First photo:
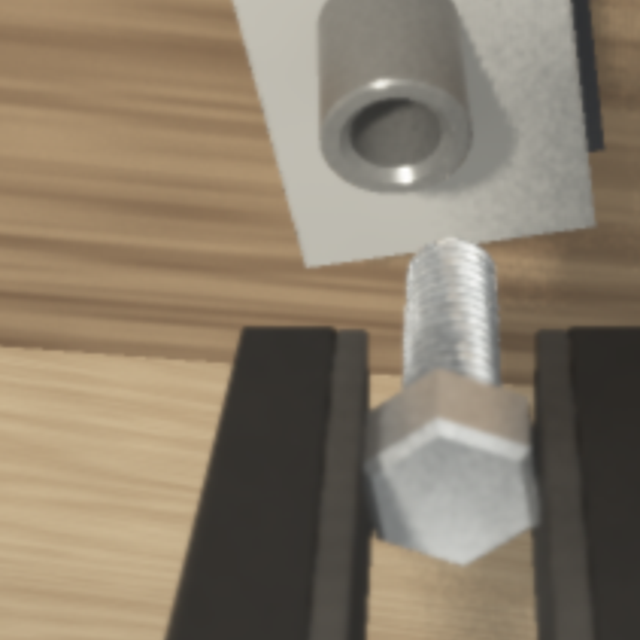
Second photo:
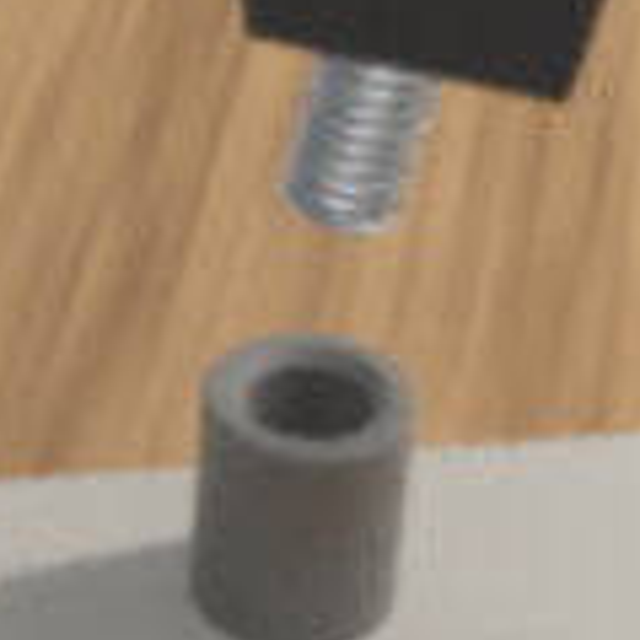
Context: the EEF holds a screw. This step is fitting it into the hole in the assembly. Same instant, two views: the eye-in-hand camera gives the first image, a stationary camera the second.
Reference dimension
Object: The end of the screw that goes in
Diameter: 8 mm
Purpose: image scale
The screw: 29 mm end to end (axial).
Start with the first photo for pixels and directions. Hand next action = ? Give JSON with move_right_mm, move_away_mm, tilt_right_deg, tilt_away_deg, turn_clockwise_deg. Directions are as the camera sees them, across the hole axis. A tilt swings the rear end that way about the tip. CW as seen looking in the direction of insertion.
{"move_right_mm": -4.0, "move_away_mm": -0.2, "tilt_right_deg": 3, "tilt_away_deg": 12, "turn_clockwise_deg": 0}

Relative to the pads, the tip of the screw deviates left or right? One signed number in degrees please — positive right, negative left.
0
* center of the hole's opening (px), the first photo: (396, 141)
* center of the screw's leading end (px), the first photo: (451, 273)
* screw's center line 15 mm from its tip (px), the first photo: (451, 381)
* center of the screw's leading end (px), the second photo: (336, 204)
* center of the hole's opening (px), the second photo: (310, 391)
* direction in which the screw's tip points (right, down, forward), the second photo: [-0.29, 0.83, 0.47]
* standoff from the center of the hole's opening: 17 mm
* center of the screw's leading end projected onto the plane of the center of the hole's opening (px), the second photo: (315, 428)
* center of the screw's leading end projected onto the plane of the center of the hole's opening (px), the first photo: (439, 139)

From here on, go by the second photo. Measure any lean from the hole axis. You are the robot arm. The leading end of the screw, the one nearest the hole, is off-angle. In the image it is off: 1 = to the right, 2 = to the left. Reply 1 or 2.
2

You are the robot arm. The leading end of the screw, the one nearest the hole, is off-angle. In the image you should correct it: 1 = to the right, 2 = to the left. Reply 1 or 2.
1

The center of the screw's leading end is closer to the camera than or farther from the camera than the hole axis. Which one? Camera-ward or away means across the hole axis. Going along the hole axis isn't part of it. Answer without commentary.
closer

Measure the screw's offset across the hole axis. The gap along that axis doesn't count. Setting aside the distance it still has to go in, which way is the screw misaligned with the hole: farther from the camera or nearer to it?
Nearer
